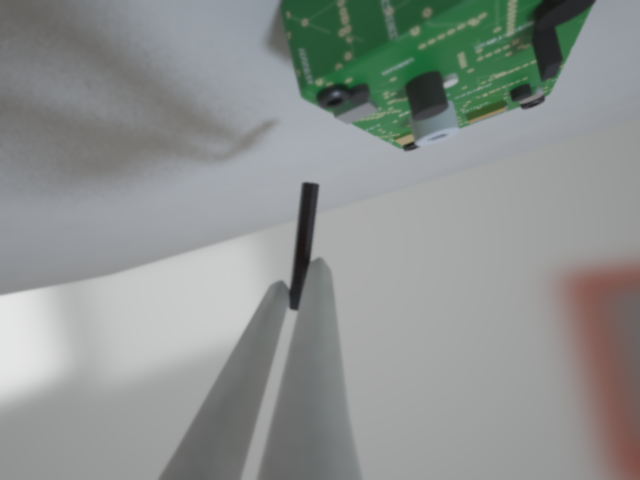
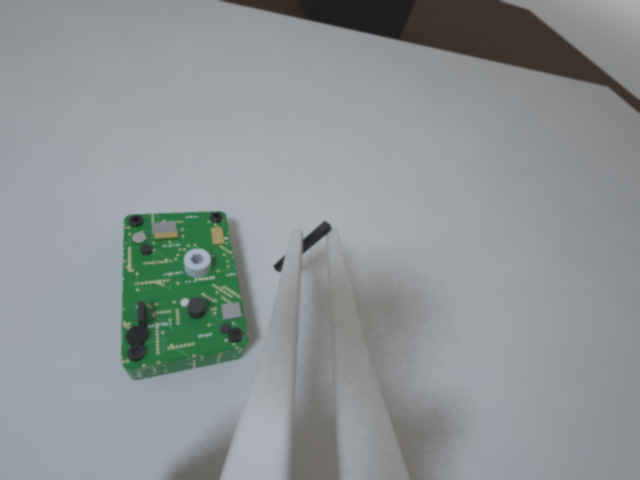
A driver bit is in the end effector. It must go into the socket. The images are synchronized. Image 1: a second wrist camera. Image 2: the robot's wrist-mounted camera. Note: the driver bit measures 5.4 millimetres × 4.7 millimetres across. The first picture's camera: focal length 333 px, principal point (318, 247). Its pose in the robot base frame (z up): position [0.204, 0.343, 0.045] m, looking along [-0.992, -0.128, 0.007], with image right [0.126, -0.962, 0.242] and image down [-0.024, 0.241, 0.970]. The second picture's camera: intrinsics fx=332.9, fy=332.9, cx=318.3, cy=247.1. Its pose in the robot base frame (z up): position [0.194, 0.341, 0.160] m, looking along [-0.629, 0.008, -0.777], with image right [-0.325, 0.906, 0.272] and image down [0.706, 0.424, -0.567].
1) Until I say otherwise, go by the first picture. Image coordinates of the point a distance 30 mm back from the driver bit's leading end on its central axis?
(299, 283)
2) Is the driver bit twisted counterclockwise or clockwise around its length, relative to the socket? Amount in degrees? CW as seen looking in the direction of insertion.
clockwise, 16°
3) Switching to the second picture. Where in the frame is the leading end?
(277, 267)
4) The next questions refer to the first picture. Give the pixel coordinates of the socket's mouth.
(437, 138)
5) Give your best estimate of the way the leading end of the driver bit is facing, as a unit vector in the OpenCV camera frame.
[0.12, -0.99, -0.10]
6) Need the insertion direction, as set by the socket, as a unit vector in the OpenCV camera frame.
[-0.24, -0.97, -0.01]
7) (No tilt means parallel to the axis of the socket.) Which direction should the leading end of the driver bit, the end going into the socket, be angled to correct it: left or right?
left
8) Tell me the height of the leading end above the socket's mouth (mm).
2 mm
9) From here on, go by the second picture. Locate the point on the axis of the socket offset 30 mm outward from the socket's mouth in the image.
(196, 216)
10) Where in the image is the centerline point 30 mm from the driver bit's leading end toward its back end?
(315, 235)
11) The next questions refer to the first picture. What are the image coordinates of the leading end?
(310, 183)
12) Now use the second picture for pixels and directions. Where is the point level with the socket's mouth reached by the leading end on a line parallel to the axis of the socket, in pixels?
(277, 269)
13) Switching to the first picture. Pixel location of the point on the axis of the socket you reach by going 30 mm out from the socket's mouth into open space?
(463, 247)
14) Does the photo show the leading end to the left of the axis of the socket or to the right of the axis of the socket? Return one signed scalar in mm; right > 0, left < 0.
-36
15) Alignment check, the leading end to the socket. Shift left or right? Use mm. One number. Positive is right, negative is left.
36
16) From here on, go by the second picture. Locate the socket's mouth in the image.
(197, 258)
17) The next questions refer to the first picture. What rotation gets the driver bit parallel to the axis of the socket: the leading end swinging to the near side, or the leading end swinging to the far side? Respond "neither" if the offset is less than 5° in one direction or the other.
neither
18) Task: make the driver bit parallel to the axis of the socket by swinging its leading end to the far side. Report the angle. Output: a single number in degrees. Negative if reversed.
1
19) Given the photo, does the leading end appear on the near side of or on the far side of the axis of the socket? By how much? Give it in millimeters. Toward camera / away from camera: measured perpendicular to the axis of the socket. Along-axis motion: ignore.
0 mm
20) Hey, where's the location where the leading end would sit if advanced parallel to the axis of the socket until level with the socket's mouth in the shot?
(309, 176)
